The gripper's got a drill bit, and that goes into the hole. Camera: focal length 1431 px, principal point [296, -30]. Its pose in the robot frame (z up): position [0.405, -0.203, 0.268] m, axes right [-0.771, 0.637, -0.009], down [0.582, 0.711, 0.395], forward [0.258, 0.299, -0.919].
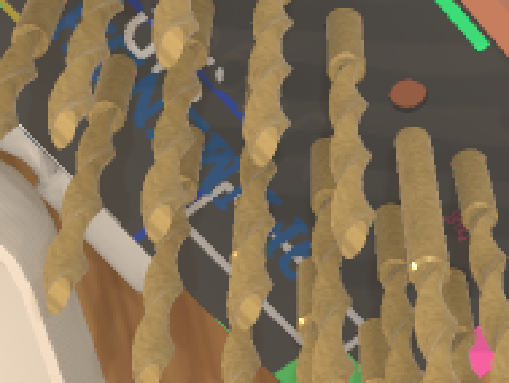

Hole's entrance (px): [408, 96]
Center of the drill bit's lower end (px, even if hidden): [412, 140]
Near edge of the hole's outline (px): [405, 80]
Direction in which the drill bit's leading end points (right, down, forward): [0.01, -0.39, 0.92]
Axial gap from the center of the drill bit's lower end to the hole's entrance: 7.0 mm
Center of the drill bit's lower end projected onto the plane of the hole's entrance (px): [409, 114]
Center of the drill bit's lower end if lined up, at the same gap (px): [411, 122]

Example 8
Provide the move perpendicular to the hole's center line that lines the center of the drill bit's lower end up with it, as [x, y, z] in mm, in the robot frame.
[-1.5, -2.1, 0.0]

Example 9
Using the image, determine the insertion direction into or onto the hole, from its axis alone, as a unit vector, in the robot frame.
[0.00, 0.00, -1.00]

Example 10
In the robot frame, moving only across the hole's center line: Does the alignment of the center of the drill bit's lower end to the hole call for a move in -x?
Yes

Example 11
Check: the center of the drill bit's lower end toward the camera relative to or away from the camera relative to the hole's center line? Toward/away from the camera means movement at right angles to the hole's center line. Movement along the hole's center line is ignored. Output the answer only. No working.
Away
